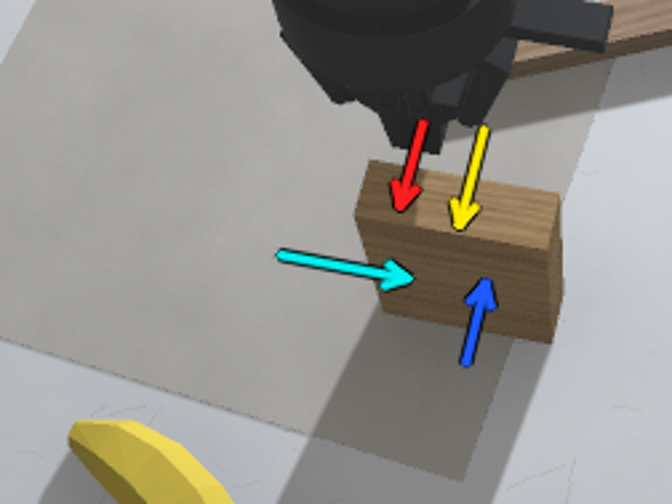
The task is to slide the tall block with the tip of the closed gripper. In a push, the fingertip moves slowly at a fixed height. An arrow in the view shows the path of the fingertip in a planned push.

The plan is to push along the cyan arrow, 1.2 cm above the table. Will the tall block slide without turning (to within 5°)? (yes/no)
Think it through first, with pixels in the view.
The push goes from [280, 255] to [407, 278].
In the view, it goes mostly right.
The center of mass is at [465, 257]. Projected to the push's height, it's at [471, 290].
The push's line passes through the center of mass.
Pushing right, through the center of mass, slides it with almost no turn.
Answer: yes
